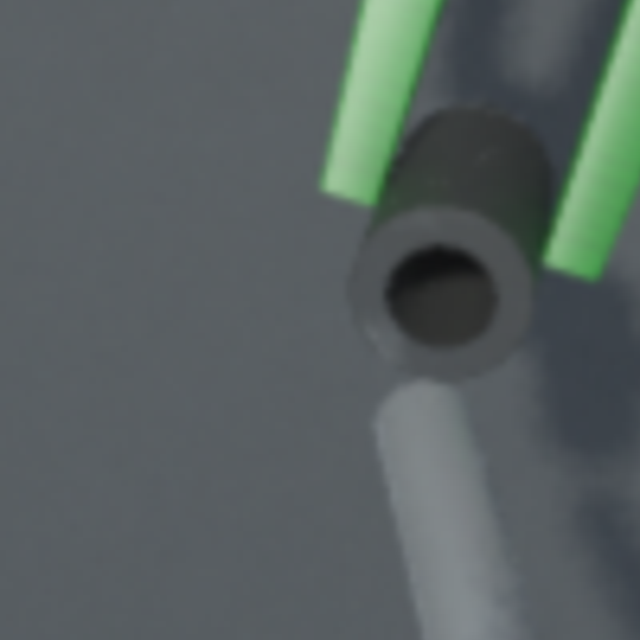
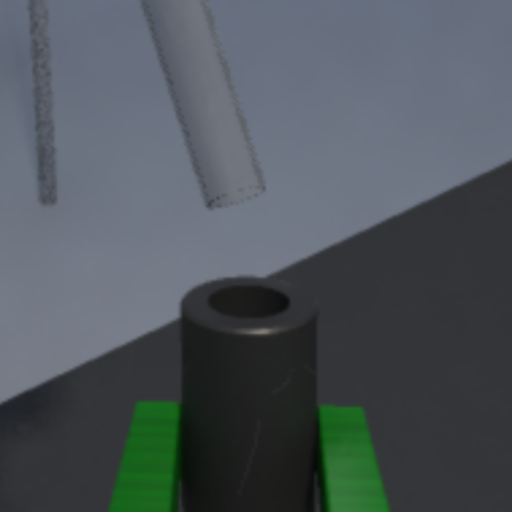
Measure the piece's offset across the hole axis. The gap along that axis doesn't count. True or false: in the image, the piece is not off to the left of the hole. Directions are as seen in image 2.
False

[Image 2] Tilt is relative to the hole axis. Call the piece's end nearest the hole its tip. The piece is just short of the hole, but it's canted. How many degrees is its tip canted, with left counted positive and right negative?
-17°

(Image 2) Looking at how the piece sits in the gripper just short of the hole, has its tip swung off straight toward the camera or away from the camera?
Its tip has swung 4° toward the camera.

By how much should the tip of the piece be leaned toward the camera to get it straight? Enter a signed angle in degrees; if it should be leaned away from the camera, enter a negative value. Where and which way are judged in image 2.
-4°

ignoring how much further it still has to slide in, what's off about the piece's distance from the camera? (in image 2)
it's too far

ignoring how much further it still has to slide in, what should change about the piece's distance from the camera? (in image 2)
make it closer

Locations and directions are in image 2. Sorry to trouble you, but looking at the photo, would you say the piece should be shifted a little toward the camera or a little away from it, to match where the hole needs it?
toward
